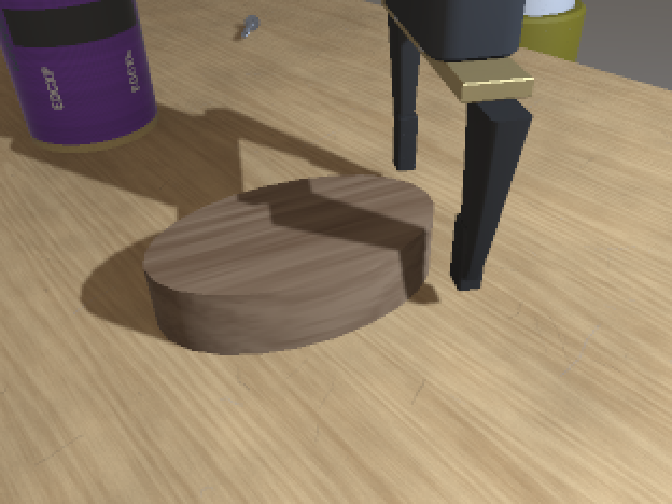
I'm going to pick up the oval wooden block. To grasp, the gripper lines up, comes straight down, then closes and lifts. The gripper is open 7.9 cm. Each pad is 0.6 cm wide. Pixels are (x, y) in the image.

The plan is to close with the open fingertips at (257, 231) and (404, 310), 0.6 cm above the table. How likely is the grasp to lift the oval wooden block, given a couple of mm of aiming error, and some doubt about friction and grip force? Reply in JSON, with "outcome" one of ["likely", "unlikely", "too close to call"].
{"outcome": "too close to call"}
